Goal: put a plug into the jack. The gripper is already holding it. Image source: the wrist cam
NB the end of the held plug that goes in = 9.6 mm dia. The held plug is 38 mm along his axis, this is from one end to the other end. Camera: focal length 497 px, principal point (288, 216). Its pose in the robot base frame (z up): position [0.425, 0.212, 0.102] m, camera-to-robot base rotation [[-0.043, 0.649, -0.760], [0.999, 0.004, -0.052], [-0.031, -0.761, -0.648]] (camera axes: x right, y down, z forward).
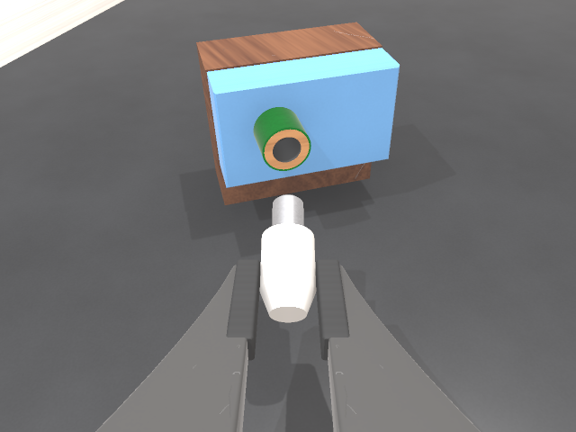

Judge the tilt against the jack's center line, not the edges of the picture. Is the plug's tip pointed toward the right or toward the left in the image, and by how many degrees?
Toward the right, 18°
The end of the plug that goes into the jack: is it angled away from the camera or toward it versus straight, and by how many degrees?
Toward the camera, 9°
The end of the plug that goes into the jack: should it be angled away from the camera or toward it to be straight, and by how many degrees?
Away from the camera, 9°
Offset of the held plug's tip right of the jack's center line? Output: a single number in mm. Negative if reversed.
-6.6
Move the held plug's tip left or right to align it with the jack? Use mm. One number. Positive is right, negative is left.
6.6
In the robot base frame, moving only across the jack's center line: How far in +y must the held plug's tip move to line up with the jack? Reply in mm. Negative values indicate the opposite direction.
5.8
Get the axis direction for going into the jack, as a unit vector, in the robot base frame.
[-0.96, -0.29, 0.00]
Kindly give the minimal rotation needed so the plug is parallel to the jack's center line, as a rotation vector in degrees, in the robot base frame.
[4, -13, 15]
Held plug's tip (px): (287, 201)
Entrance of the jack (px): (286, 149)
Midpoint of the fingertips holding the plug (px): (287, 270)
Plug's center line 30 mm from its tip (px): (287, 286)
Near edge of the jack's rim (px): (282, 138)
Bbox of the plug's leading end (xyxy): [277, 194, 298, 207]
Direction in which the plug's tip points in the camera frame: [0.00, -0.81, 0.59]
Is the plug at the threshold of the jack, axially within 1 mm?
No
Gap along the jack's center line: 24.2 mm
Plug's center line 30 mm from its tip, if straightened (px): (316, 268)
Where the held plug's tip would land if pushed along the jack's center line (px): (270, 159)
